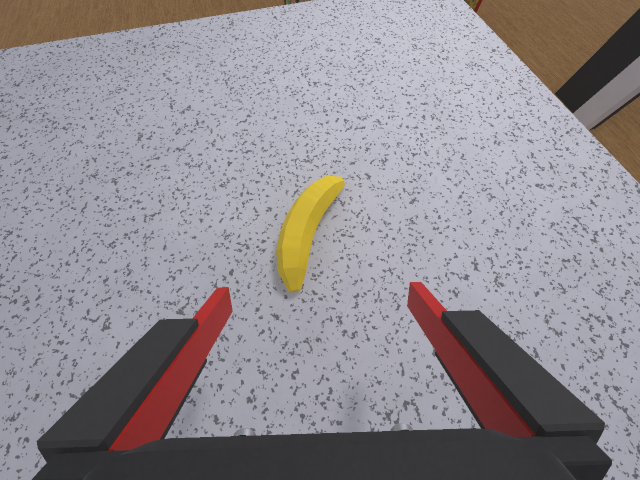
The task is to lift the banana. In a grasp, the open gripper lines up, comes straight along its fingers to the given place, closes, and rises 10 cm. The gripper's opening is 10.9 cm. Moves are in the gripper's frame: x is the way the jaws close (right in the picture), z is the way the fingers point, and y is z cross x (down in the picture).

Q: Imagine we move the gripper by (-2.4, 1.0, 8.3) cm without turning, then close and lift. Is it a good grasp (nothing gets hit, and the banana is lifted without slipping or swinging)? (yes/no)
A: yes

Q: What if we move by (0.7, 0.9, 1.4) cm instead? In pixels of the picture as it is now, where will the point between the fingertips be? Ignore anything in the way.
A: (329, 296)

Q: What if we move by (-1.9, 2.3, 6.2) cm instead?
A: (298, 281)

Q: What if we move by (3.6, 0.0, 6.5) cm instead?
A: (358, 254)

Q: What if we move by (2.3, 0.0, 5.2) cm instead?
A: (346, 261)

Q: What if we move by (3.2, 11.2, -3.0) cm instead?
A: (373, 469)

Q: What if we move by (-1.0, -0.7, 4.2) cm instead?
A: (305, 259)
